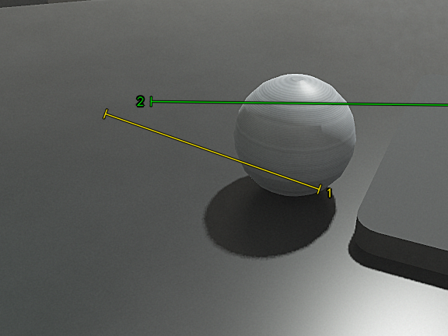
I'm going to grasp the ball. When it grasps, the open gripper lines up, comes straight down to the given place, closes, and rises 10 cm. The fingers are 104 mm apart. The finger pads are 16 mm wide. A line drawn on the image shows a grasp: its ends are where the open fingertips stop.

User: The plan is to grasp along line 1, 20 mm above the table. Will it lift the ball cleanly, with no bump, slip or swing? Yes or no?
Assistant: No
